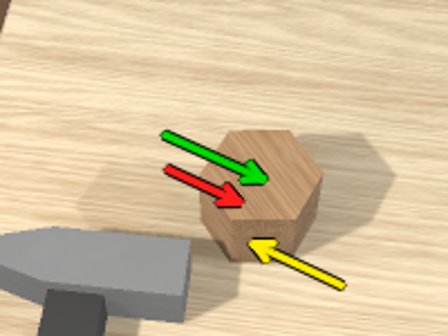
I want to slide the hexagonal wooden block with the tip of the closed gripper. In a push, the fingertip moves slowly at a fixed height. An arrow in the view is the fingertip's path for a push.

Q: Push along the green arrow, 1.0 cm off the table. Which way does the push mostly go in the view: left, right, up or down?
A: right

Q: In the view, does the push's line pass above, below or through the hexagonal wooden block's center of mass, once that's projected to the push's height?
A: Above it

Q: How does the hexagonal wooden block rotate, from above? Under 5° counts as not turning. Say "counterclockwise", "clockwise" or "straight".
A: clockwise
